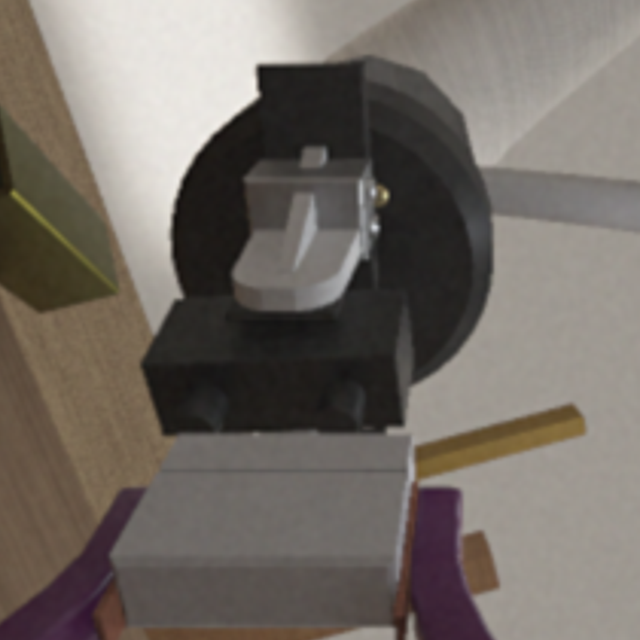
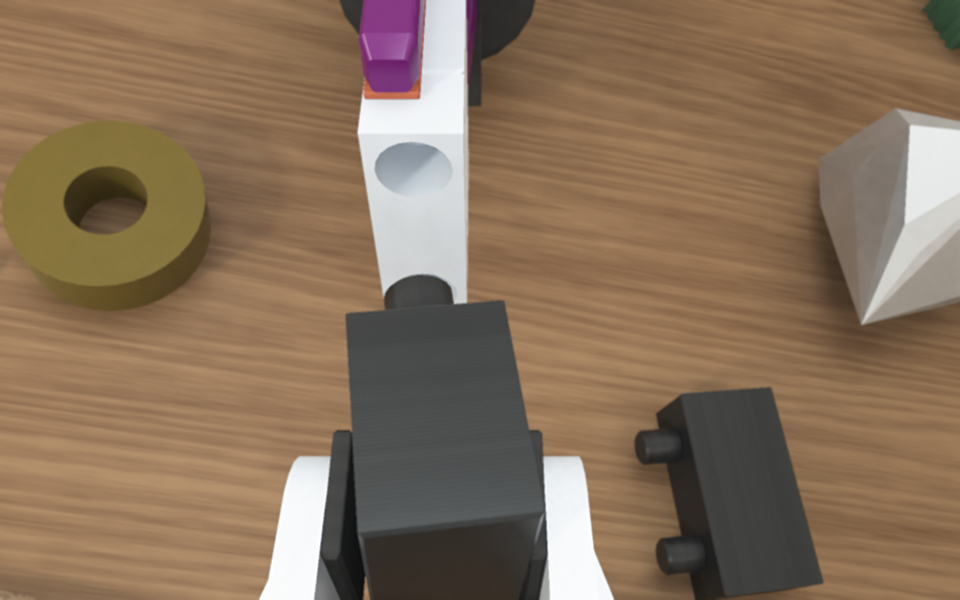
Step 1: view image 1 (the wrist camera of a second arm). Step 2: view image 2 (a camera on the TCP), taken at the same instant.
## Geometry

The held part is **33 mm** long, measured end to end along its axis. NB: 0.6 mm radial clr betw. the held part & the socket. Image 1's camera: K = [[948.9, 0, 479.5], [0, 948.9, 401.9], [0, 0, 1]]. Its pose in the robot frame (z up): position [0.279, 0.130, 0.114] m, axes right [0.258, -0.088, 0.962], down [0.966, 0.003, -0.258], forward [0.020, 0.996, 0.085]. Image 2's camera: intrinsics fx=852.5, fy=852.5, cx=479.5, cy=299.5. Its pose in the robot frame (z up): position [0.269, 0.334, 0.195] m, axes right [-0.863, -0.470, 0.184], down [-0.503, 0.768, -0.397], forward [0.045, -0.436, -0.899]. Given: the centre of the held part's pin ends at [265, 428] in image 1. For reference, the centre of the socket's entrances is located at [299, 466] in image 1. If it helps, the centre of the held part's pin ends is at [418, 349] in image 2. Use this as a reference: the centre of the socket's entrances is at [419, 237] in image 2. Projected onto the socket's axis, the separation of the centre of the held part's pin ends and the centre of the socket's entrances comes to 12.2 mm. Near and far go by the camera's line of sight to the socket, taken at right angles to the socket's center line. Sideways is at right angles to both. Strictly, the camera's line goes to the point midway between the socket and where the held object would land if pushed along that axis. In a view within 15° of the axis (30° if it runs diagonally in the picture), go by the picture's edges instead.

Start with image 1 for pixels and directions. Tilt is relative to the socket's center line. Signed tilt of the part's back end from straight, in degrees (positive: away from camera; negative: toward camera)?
-7°
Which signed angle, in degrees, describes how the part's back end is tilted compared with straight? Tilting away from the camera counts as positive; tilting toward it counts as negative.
-7°
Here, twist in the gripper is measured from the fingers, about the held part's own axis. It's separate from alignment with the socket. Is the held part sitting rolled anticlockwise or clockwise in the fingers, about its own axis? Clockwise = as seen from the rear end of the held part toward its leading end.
clockwise
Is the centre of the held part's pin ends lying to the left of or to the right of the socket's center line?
left
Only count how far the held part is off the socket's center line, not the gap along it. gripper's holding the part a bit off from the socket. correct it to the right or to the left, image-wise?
to the right
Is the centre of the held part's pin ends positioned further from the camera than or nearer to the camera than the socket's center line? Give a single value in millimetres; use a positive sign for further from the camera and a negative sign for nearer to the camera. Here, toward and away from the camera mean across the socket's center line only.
+3.1
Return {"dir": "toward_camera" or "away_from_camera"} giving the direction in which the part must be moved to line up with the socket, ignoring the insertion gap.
{"dir": "toward_camera"}
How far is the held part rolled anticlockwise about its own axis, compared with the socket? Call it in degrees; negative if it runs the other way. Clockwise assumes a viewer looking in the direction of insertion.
-3
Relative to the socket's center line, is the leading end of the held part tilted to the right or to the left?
right
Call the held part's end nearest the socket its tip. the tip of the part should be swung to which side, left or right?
left
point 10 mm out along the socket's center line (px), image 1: [309, 435]
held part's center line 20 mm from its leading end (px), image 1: [285, 363]
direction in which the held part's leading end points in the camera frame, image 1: [-0.01, 0.59, -0.81]
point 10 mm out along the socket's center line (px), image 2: [416, 299]
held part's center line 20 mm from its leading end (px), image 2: [435, 493]
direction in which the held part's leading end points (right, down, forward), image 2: [-0.14, -0.80, 0.58]
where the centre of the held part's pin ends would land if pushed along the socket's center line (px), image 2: [422, 274]
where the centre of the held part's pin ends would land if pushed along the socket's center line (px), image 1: [249, 466]
